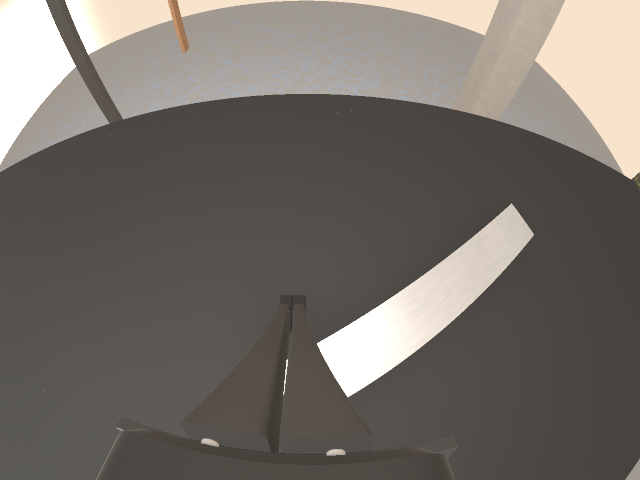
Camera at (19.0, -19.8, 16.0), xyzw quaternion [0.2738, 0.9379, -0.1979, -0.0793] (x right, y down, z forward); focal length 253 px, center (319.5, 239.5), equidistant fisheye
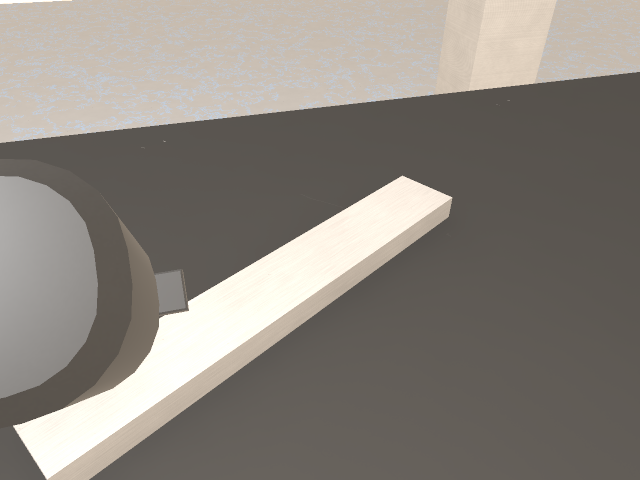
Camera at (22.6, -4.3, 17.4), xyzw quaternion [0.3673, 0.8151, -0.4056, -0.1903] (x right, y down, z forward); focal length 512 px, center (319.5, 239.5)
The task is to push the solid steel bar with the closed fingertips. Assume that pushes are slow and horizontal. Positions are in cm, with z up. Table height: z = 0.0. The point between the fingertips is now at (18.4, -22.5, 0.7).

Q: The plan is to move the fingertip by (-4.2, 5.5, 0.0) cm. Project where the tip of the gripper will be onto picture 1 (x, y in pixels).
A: (399, 340)

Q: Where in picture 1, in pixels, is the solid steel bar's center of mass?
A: (441, 293)

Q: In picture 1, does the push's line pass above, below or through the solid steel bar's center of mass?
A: Below it

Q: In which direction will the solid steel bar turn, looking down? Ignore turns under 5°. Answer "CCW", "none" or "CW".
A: CCW
